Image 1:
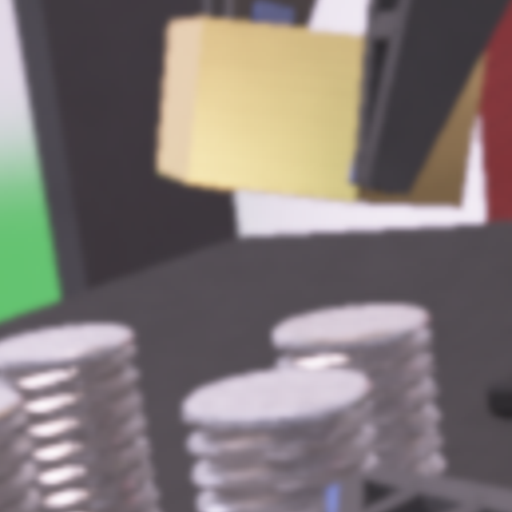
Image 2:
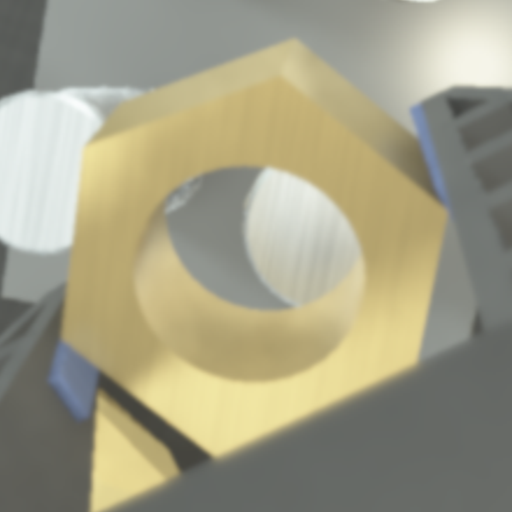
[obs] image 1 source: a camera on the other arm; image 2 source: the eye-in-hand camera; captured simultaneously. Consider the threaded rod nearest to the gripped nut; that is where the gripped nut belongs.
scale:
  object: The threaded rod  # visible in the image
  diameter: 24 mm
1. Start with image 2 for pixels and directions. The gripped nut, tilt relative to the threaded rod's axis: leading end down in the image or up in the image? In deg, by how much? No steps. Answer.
13° up
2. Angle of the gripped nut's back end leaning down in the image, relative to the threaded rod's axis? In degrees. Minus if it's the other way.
13
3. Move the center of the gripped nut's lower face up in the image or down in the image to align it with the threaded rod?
down
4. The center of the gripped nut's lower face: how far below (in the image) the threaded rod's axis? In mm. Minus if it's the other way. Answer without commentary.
-3.9
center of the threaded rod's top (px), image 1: [350, 321]
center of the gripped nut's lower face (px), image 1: [307, 190]
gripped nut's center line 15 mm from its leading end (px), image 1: [319, 78]
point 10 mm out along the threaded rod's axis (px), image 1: [343, 252]
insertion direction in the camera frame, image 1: [0.12, 0.94, 0.32]
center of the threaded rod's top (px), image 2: [326, 230]
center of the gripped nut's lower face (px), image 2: [266, 216]
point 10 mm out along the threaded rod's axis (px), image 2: [317, 239]
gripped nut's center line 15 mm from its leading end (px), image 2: [253, 259]
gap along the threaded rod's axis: 19.9 mm
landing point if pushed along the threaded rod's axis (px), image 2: [288, 201]
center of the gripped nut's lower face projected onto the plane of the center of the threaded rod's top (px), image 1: [322, 330]
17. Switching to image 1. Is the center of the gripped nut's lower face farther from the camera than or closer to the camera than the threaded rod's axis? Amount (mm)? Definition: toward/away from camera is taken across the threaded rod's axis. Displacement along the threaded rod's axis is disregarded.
4.9 mm closer
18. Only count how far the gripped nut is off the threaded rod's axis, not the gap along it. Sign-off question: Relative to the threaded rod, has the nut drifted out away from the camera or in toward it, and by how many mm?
In toward the camera, 4.9 mm
